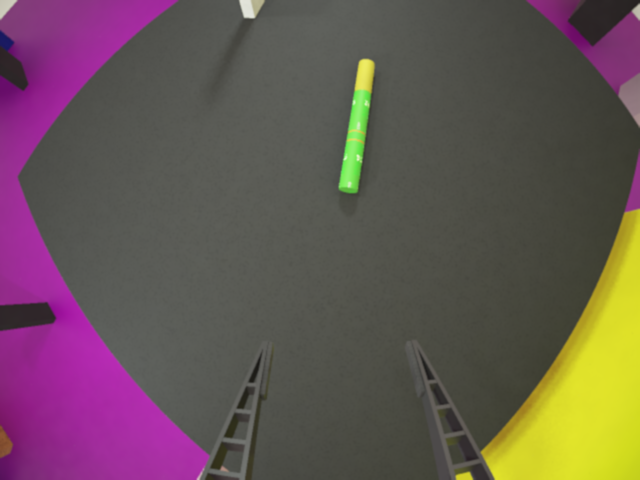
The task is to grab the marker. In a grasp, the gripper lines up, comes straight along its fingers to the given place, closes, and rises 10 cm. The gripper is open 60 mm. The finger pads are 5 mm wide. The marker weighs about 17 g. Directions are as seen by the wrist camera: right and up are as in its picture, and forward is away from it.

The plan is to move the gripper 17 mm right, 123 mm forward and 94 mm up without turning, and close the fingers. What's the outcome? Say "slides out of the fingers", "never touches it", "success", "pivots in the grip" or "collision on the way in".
success

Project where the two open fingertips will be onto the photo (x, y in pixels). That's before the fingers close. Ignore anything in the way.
[315, 184] and [384, 186]

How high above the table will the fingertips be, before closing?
9 mm

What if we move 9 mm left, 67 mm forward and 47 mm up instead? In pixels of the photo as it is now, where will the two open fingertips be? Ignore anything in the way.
[274, 239] and [365, 240]

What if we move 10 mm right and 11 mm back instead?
[294, 354] and [433, 350]

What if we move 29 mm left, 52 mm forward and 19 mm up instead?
[239, 284] and [336, 286]

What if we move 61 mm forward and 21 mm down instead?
[288, 343] and [378, 343]
